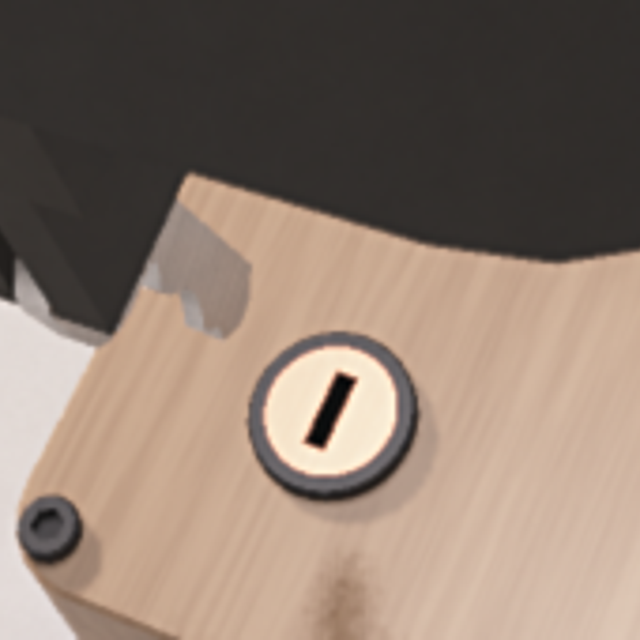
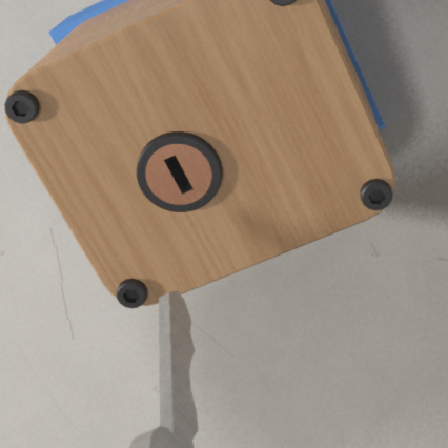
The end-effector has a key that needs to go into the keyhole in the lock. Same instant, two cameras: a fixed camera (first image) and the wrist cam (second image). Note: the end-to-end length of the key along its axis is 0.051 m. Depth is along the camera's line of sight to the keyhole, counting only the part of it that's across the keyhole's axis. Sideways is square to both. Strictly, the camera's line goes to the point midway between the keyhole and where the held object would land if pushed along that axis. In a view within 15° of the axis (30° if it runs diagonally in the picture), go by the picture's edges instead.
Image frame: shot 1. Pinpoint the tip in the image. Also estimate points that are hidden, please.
[236, 308]
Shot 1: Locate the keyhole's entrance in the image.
[330, 410]
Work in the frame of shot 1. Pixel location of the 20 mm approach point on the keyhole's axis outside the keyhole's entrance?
[292, 326]
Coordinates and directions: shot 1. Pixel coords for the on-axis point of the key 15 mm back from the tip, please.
[191, 272]
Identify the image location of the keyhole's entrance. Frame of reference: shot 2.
[178, 174]
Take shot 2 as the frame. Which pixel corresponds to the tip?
[175, 297]
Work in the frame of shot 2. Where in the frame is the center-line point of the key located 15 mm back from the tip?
[178, 369]
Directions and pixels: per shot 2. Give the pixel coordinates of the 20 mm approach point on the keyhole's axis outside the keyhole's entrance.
[165, 218]
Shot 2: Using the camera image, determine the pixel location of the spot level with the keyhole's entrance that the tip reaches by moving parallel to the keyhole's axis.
[197, 198]
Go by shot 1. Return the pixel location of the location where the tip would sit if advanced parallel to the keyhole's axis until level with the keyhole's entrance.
[314, 470]
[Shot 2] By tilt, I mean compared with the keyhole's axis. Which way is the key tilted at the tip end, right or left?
Left
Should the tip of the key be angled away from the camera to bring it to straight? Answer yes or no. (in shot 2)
yes
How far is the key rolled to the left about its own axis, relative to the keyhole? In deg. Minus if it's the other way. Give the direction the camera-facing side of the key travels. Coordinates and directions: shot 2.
2.2
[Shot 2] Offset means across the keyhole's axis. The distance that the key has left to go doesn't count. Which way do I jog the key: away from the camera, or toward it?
toward
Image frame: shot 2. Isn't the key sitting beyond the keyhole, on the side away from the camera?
Yes
